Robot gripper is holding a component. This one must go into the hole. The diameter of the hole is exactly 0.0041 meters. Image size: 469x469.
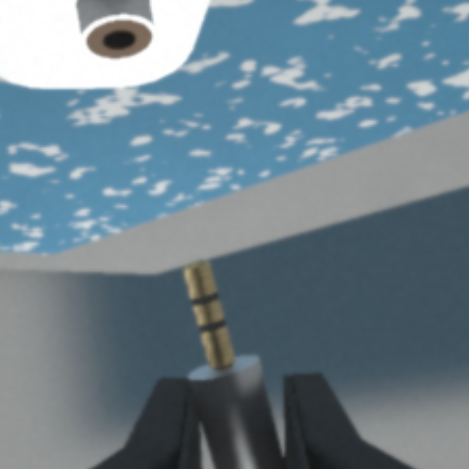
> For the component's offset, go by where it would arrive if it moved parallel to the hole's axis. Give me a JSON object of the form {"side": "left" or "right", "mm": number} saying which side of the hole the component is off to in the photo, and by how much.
{"side": "right", "mm": 4}

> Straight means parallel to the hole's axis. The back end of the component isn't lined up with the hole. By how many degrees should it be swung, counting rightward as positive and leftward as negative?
-6°

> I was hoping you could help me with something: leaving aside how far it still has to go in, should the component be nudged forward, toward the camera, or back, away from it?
forward

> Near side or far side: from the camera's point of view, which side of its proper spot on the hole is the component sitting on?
Far side

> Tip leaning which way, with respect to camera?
Toward the camera.
